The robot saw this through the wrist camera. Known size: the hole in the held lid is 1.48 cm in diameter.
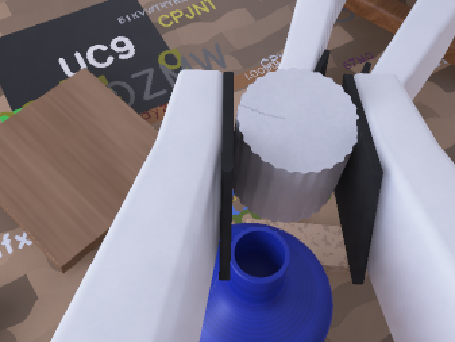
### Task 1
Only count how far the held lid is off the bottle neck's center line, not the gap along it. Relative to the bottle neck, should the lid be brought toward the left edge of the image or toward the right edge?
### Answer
It should be brought toward the left edge.
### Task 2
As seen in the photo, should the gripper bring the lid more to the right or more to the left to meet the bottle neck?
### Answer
It should bring it more to the left.
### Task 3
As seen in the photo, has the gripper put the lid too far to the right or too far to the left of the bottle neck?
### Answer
It has put it too far to the right.
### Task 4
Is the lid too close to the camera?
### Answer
Yes.
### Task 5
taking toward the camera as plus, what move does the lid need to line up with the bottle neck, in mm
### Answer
-1.2 mm
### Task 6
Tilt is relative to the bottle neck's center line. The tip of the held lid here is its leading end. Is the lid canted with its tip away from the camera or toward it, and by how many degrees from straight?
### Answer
Tip away from the camera, 4.9°
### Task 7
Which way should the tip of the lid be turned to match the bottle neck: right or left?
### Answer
Right
